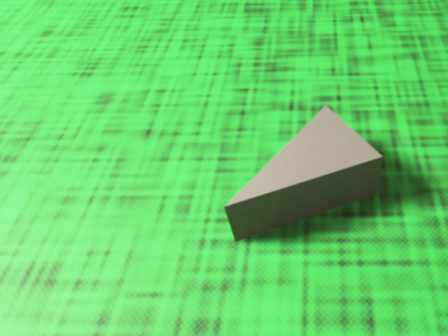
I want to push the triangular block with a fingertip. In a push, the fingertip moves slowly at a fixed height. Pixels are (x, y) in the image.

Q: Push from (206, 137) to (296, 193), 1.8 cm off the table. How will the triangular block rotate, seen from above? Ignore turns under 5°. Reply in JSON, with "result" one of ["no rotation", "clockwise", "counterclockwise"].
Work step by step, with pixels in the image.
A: In the image, it goes mostly right.
The center of mass is at (314, 172). Projected to the push's height, it's at (314, 163).
The push's line passes below the center of mass.
Pushing right, below the center of mass, turns it counterclockwise.
Answer: {"result": "counterclockwise"}
